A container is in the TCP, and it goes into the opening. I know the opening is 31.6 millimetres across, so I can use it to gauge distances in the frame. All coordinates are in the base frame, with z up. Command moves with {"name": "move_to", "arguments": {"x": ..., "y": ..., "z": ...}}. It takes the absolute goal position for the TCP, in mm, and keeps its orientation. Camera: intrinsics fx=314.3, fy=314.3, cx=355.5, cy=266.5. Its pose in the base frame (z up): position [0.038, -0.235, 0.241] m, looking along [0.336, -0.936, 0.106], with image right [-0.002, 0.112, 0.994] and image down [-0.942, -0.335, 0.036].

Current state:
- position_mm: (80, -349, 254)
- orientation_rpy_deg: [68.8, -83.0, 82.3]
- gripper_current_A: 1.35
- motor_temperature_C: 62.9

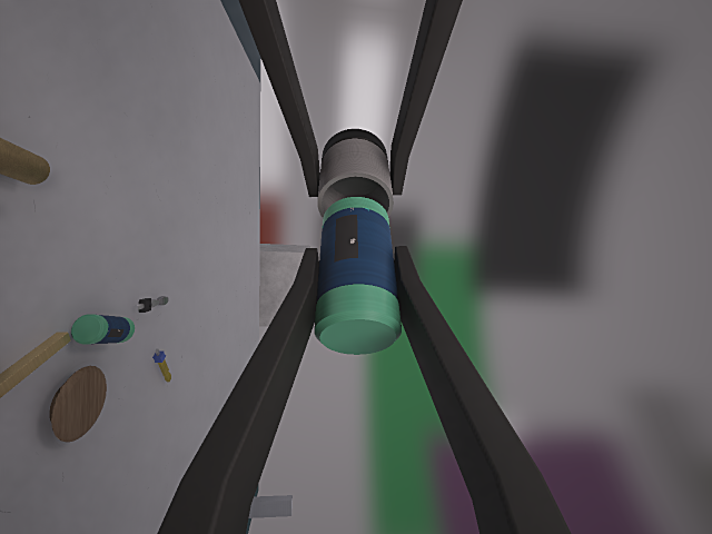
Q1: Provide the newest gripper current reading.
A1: 1.35 A
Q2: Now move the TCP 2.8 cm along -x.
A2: {"name": "move_to", "arguments": {"x": 52, "y": -349, "z": 254}}
